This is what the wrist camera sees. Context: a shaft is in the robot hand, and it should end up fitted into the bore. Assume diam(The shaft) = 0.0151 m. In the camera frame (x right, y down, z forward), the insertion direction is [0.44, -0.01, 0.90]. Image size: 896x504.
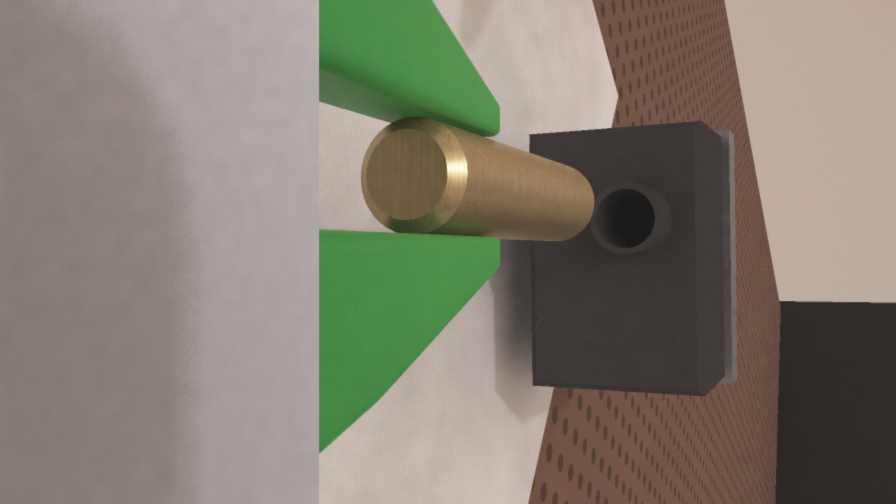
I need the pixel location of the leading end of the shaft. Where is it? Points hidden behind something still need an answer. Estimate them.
[559, 203]

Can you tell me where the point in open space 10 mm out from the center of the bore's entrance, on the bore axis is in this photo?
[615, 217]

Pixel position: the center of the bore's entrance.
[624, 218]

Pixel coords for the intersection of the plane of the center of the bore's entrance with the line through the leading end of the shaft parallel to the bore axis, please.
[632, 213]

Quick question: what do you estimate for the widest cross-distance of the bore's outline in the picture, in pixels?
60 px

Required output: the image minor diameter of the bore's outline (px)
58 px

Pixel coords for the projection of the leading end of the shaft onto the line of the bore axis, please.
[549, 209]

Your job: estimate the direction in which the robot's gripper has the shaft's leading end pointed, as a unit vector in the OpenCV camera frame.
[0.40, 0.00, 0.91]

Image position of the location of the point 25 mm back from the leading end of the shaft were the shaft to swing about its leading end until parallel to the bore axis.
[513, 197]

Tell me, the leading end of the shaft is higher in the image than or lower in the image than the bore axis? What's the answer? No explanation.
Higher

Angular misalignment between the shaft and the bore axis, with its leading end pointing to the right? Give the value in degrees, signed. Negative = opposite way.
-2.1

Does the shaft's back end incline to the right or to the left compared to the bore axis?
Right

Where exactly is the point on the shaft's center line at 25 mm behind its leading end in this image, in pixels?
[518, 195]

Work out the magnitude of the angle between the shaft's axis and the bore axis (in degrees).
2.2°
